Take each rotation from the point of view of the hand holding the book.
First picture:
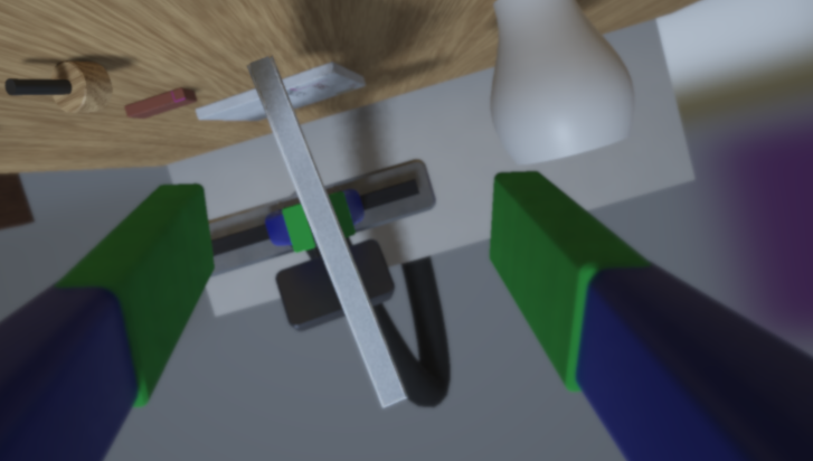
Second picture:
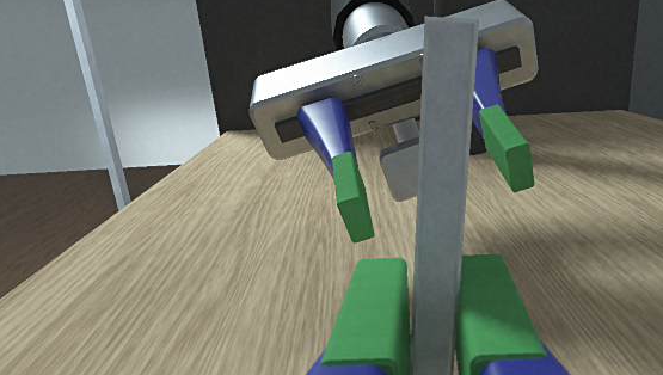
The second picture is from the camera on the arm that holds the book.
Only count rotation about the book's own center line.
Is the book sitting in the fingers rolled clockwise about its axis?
yes
